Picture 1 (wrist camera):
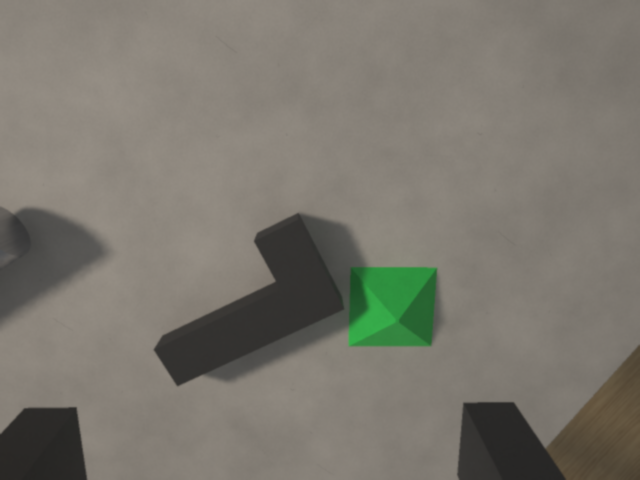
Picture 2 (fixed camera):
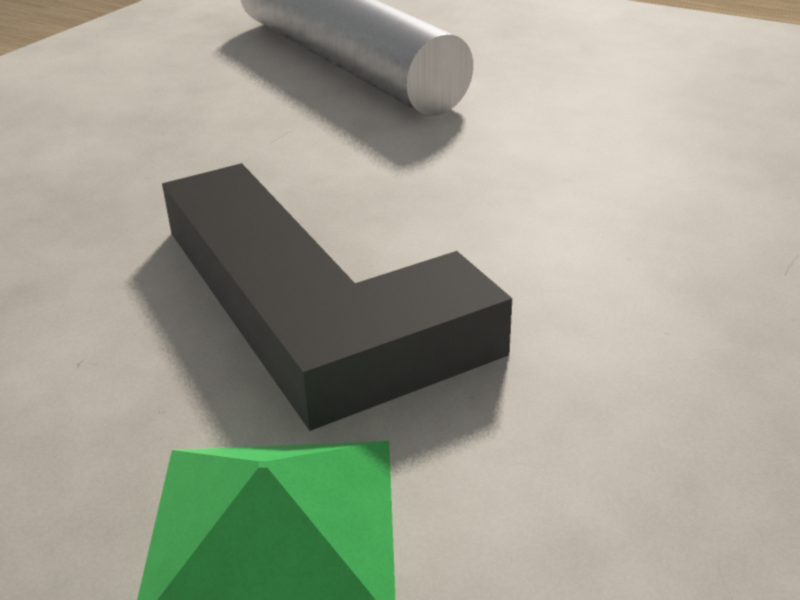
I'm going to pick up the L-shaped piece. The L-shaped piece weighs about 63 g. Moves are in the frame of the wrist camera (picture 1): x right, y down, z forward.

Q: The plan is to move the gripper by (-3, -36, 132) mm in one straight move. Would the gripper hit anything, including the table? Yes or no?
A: No

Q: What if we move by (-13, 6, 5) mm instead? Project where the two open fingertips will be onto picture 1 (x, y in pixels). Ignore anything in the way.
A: (42, 456) and (404, 451)

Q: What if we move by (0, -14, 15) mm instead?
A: (108, 371) and (444, 368)
